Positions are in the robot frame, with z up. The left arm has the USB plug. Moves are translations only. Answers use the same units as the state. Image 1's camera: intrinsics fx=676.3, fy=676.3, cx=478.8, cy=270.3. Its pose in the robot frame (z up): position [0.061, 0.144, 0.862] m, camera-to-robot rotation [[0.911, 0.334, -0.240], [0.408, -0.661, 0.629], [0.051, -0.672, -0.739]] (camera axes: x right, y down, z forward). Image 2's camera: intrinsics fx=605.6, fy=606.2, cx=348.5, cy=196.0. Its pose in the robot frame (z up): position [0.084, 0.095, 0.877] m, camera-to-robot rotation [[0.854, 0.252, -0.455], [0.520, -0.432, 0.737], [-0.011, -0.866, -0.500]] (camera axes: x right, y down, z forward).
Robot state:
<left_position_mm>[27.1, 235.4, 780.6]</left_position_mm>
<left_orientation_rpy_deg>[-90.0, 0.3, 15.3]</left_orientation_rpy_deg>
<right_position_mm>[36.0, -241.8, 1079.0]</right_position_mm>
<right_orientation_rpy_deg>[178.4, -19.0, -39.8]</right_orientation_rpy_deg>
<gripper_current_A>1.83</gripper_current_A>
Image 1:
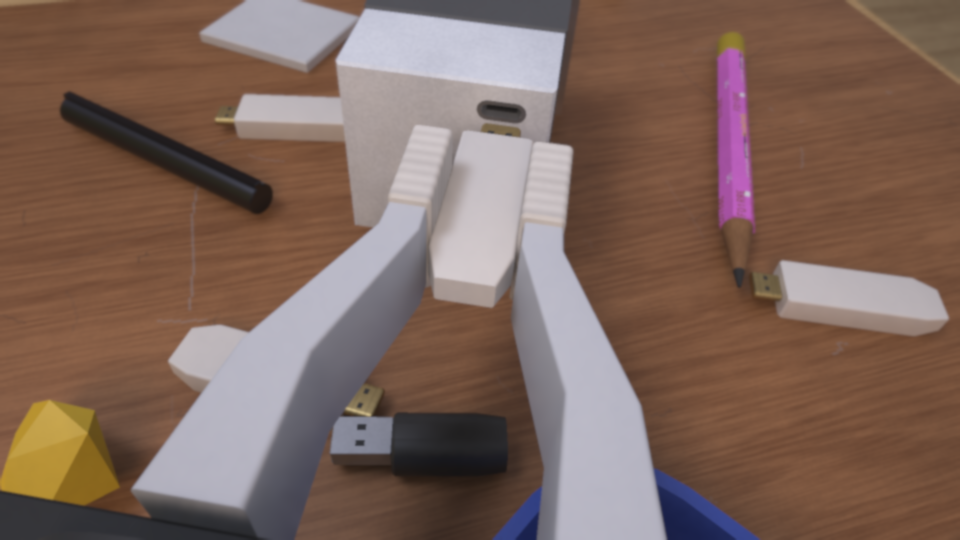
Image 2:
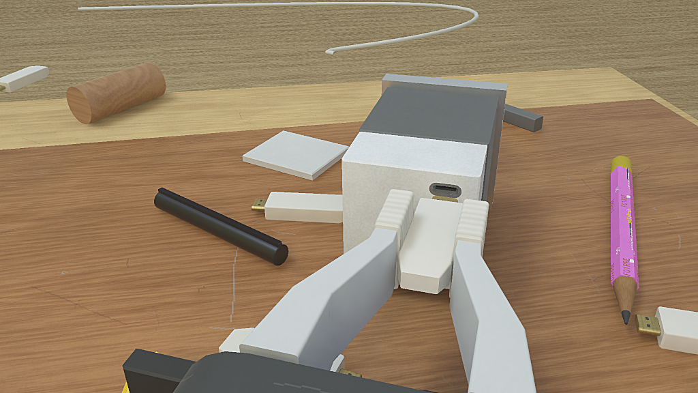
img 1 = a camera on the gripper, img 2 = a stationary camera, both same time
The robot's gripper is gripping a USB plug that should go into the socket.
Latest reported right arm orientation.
[178.4, -19.0, -39.8]

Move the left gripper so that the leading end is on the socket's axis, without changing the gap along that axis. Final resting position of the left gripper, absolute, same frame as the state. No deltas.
[26.3, 235.2, 780.6]

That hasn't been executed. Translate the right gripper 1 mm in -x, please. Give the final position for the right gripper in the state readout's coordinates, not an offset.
[35.0, -241.8, 1079.0]
